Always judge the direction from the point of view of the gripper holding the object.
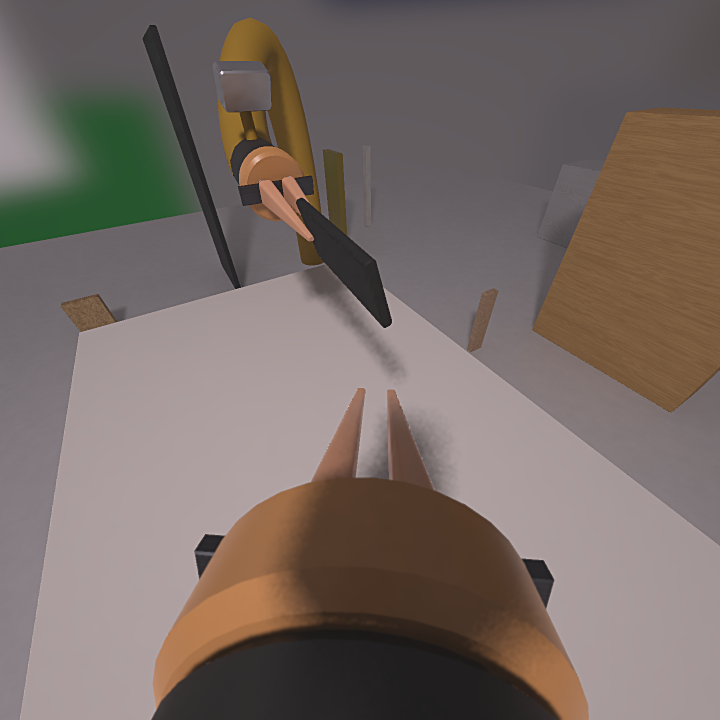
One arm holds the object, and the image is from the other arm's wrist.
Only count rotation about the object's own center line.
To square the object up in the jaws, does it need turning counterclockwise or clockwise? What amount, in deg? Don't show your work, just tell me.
17 deg counterclockwise
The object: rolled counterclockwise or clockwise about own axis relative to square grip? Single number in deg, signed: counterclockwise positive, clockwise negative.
-17
